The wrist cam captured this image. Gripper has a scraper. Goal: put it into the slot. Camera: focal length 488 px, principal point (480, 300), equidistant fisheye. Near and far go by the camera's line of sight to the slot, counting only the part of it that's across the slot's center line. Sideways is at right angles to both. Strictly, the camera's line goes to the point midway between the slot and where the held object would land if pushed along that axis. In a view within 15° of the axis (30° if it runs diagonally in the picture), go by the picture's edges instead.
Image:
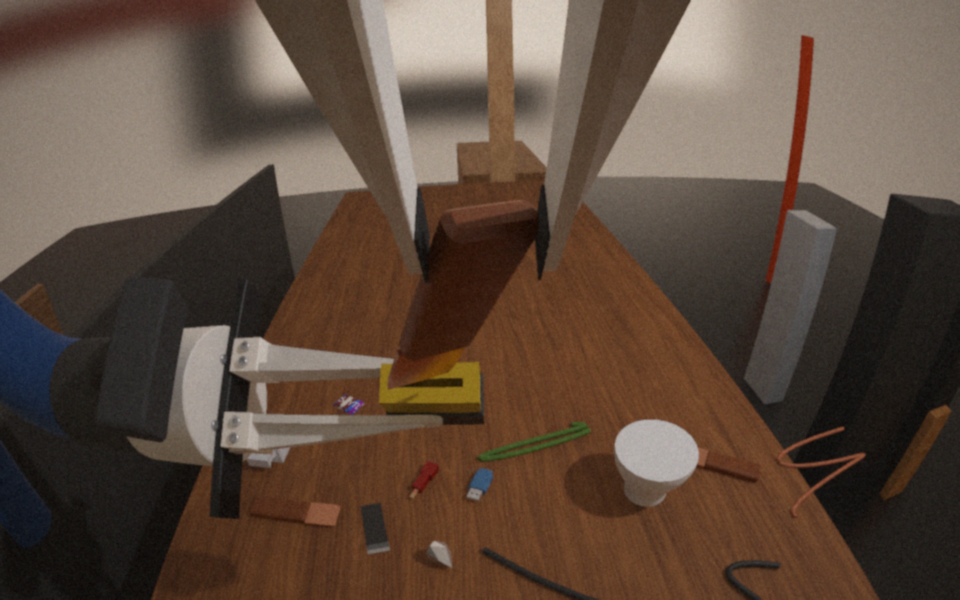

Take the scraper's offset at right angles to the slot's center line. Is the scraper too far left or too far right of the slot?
left

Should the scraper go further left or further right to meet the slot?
right

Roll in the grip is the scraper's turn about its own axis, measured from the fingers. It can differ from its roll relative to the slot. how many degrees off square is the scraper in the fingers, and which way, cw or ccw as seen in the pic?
23.2° ccw

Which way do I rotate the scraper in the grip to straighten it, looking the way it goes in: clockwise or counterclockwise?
clockwise

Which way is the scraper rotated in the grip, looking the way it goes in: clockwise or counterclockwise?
counterclockwise

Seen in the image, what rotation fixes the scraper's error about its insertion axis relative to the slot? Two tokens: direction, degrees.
clockwise 21.9

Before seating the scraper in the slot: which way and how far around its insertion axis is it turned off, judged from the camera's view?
counterclockwise 21.9°

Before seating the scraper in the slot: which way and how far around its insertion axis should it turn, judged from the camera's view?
clockwise 21.9°

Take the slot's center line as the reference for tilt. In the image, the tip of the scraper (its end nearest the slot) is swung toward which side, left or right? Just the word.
left

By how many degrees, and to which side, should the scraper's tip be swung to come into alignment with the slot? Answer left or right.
19.1 degrees, right

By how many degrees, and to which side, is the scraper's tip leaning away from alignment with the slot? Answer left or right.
19.1 degrees, left

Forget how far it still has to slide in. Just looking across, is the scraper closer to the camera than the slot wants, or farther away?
closer

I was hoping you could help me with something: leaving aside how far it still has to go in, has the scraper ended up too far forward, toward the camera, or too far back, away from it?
forward
